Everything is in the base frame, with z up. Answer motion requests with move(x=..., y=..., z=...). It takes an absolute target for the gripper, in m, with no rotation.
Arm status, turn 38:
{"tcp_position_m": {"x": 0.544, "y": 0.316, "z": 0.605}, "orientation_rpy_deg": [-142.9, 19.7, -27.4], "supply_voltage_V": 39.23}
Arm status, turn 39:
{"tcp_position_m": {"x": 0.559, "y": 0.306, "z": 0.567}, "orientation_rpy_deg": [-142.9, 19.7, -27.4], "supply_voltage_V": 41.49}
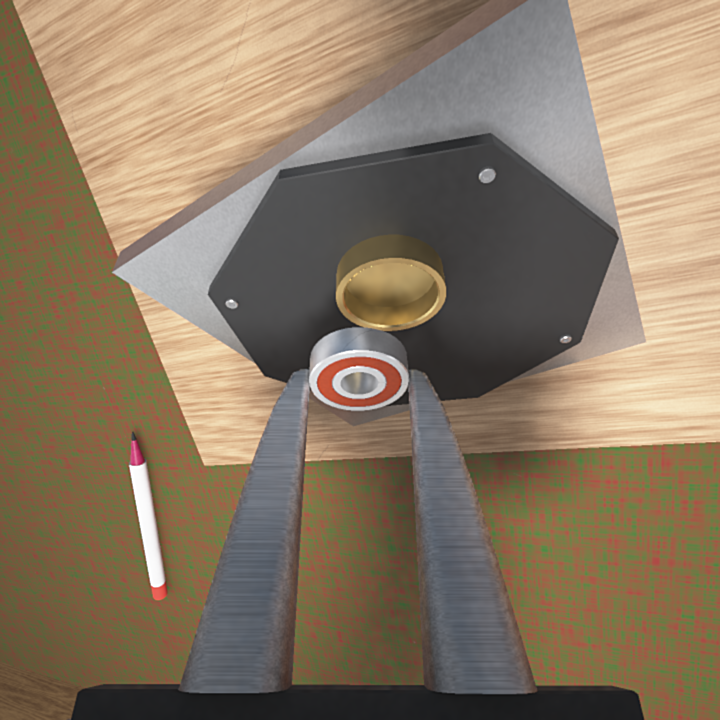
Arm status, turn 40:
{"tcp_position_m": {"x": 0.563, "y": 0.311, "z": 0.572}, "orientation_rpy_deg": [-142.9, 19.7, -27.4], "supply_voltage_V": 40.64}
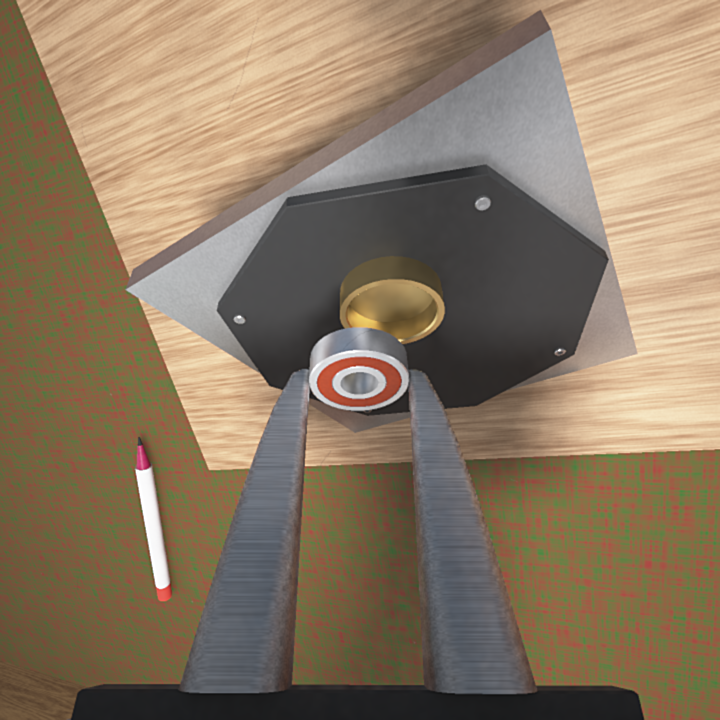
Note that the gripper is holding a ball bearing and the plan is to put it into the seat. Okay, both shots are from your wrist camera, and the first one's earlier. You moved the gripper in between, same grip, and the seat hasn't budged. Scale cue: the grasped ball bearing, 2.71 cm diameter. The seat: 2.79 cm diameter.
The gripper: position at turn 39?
{"x": 0.559, "y": 0.306, "z": 0.567}
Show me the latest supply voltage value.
40.64 V
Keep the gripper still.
move(x=0.563, y=0.311, z=0.572)
